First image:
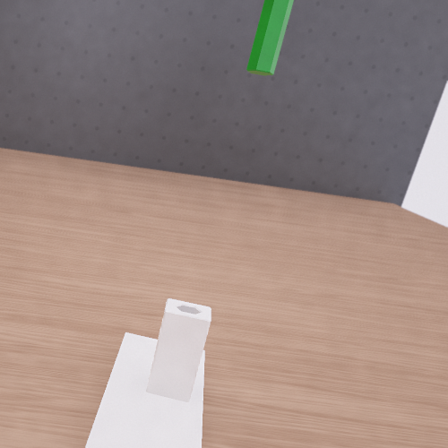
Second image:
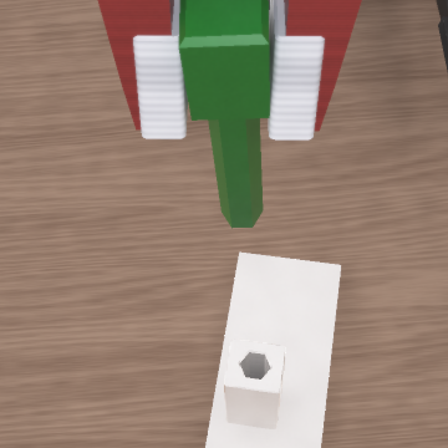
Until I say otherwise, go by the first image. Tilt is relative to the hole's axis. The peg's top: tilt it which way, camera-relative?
Toward the camera.

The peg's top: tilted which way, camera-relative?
Away from the camera.

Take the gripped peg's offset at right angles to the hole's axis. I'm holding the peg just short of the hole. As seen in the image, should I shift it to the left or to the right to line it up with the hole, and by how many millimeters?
To the left, 3.7 mm

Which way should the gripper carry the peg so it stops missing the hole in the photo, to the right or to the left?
It should carry it to the left.
